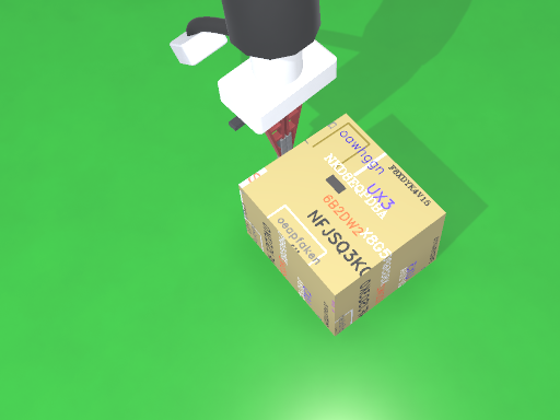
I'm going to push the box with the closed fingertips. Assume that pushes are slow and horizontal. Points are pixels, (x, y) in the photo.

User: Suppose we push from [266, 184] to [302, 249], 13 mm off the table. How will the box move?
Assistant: It slides, and turns counterclockwise by about 15° (seen from above).
